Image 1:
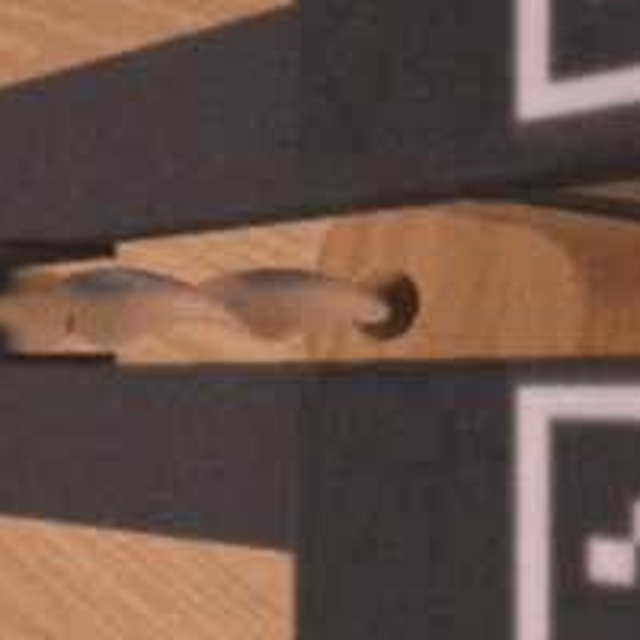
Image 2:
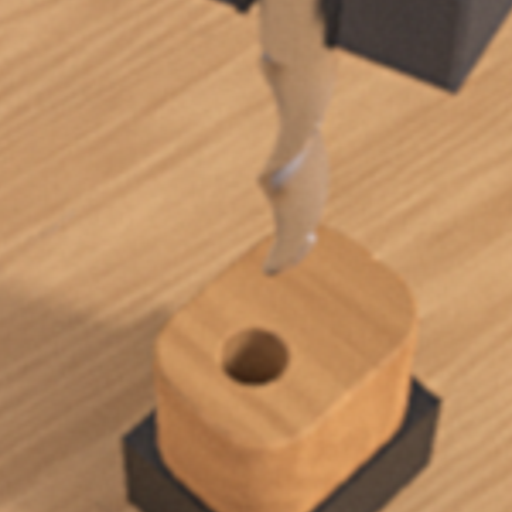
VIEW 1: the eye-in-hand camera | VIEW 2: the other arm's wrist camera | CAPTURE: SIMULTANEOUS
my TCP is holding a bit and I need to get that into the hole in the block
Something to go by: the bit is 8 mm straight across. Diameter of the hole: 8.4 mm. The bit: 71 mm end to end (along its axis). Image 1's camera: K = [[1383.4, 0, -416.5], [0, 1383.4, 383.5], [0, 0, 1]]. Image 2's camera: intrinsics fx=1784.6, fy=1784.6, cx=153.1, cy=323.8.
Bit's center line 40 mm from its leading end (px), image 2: [298, 32]
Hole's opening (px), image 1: [383, 303]
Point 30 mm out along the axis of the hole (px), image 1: [180, 301]
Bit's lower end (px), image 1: [357, 303]
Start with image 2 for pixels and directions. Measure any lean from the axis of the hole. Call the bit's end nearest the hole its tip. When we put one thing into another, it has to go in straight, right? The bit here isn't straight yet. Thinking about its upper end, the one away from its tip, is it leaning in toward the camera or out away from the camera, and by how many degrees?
In toward the camera, 3 degrees.
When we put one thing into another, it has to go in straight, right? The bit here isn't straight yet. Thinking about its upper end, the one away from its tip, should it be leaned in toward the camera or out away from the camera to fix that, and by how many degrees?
Out away from the camera, 3 degrees.
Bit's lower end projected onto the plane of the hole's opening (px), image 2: [285, 314]
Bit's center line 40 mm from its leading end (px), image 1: [39, 310]
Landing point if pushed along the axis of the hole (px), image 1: [443, 304]
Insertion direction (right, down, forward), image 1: [0.93, -0.02, 0.37]
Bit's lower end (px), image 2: [288, 253]
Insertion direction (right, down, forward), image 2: [0.03, 0.54, 0.84]
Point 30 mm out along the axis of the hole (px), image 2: [257, 206]
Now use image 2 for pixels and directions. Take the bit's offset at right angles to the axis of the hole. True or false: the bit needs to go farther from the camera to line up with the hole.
False
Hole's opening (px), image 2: [253, 355]
